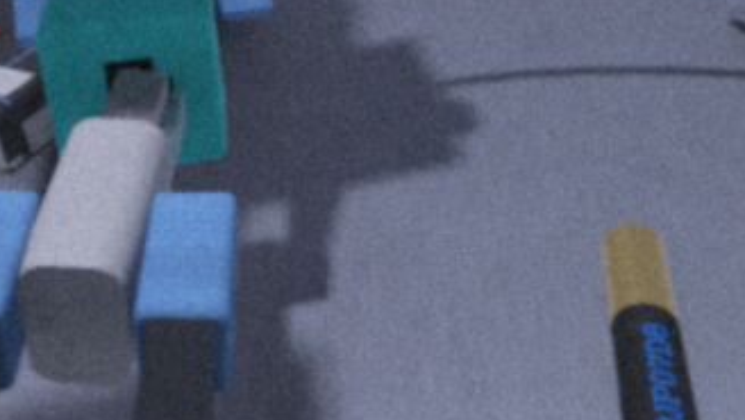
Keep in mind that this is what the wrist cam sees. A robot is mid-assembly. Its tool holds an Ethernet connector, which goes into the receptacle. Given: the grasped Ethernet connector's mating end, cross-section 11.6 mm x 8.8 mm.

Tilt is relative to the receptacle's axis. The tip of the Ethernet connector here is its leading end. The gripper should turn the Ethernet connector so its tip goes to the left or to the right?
So the tip goes to the left.
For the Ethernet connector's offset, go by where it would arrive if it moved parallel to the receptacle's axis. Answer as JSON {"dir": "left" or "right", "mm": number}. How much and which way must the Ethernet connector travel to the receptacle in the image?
{"dir": "left", "mm": 2}
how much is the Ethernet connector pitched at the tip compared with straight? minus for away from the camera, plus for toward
+5°
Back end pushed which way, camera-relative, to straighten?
Toward the camera.
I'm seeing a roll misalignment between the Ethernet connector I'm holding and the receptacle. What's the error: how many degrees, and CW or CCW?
6° CW
